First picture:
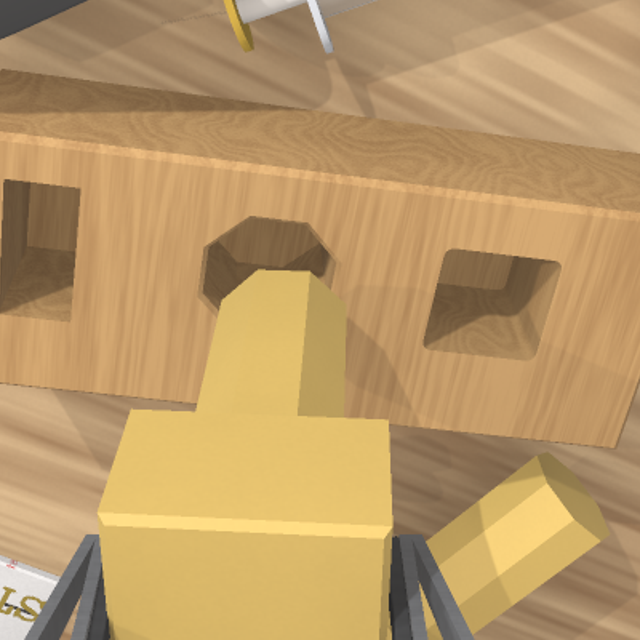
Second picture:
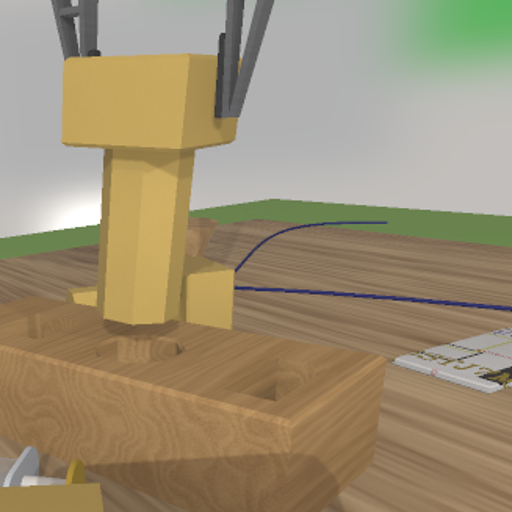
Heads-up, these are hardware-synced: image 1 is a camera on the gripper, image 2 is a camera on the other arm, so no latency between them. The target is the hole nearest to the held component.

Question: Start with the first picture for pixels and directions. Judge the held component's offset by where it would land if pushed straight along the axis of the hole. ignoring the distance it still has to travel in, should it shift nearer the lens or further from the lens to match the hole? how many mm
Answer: nearer the lens, 4 mm
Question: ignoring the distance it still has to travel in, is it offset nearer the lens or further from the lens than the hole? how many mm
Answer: further from the lens, 4 mm
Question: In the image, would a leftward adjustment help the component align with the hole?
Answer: Yes
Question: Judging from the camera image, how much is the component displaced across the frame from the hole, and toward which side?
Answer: 3 mm toward the right
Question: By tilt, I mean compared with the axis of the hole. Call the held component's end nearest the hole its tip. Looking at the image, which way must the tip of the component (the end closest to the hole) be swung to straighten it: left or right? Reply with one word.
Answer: left
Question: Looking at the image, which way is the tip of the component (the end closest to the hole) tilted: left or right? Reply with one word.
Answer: right
